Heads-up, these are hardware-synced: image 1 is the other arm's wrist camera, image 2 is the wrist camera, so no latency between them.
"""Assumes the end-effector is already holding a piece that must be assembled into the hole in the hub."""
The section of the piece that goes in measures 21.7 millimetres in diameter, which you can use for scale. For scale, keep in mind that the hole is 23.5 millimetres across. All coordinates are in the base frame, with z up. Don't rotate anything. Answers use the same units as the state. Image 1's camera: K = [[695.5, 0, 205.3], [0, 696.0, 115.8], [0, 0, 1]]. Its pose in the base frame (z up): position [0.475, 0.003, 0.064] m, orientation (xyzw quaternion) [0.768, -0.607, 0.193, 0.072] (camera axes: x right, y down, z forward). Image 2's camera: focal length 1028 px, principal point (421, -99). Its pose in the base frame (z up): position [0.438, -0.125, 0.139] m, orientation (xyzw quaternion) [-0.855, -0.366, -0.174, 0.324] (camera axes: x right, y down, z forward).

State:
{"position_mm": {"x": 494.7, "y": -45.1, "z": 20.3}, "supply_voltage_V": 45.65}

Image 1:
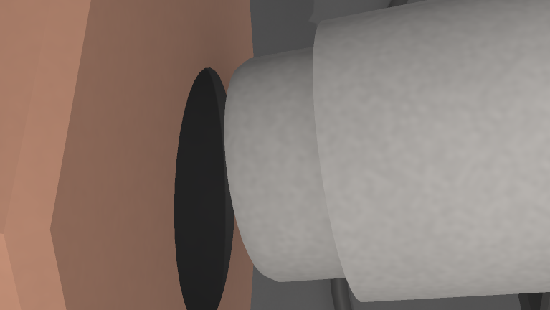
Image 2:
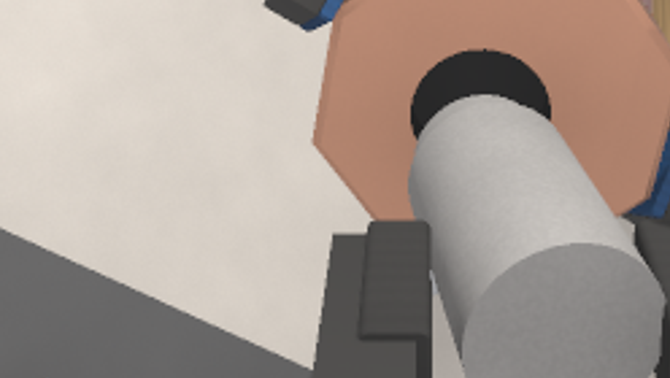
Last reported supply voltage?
45.65 V
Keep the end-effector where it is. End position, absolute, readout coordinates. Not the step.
{"x": 494.7, "y": -45.1, "z": 20.3}
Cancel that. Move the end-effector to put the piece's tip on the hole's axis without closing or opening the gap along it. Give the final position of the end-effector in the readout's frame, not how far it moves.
{"x": 491.6, "y": -43.1, "z": 23.6}
